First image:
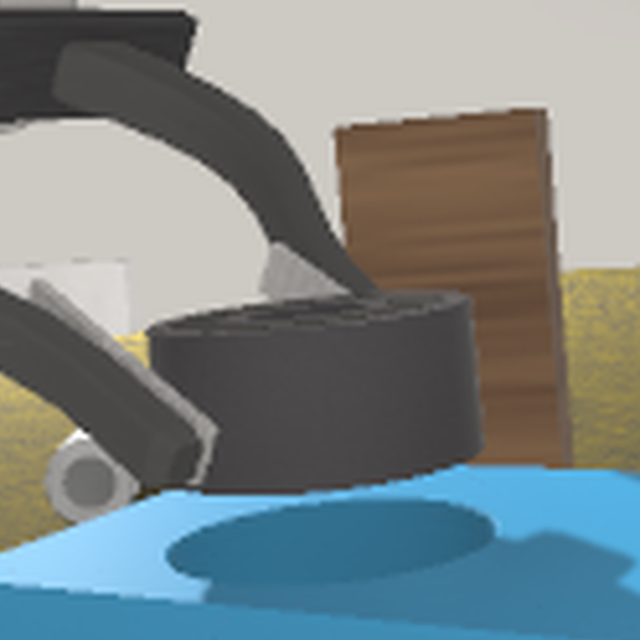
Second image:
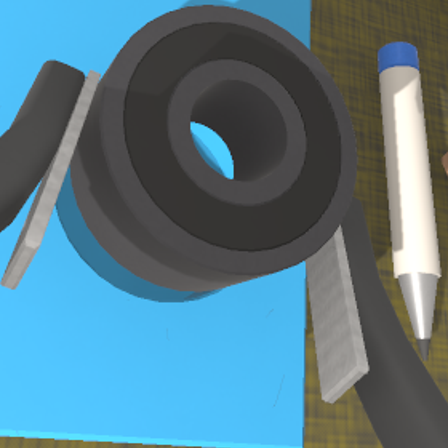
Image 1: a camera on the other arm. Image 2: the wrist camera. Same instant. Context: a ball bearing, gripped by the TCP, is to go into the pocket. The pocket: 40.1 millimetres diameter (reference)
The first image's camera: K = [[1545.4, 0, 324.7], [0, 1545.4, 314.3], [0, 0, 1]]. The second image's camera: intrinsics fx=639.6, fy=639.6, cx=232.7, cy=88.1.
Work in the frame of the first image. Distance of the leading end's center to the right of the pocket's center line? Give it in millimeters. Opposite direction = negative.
0
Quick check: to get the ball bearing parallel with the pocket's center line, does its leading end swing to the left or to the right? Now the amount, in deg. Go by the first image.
Left, 0.4°
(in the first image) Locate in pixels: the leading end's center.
[323, 458]
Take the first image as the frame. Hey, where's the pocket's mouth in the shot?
[332, 537]
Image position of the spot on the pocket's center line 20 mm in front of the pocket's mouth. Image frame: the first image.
[317, 375]
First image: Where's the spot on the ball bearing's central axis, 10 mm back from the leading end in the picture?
[315, 377]
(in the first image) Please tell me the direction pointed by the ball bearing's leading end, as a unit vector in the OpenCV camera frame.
[0.10, 0.99, 0.10]
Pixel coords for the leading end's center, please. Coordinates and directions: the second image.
[192, 165]
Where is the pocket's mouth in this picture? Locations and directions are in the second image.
[171, 179]
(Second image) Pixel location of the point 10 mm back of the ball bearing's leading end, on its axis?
[216, 146]
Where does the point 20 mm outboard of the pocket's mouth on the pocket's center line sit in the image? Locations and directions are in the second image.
[218, 143]
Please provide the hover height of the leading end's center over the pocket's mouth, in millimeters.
10 mm
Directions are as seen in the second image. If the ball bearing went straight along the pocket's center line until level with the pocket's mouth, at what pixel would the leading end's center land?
[171, 181]
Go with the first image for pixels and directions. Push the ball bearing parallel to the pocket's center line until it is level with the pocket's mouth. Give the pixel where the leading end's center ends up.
[330, 537]
